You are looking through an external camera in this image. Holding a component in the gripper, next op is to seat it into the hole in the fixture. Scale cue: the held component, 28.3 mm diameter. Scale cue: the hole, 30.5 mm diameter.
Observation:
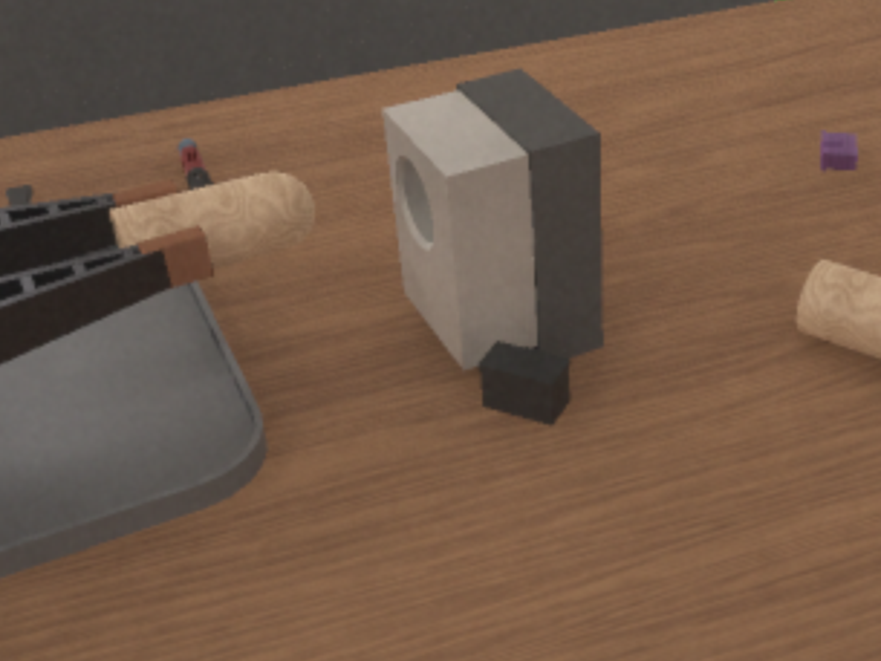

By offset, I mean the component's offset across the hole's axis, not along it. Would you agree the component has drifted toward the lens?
No

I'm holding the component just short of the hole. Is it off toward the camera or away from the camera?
It's off away from the camera.

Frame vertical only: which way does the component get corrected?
Toward the bottom

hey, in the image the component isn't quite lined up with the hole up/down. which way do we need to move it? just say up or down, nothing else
down
